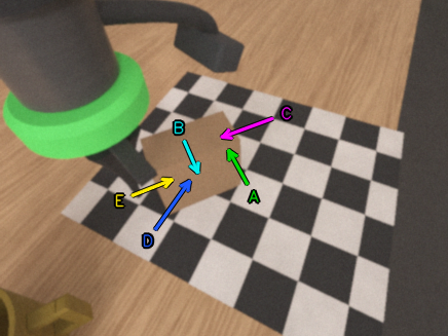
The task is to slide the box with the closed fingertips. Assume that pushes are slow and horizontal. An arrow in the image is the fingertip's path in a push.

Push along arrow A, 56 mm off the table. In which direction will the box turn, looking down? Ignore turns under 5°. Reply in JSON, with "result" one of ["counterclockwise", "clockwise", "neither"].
{"result": "counterclockwise"}

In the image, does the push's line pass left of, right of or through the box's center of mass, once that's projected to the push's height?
Right of it

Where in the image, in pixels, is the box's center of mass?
[195, 163]

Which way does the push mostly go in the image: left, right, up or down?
up
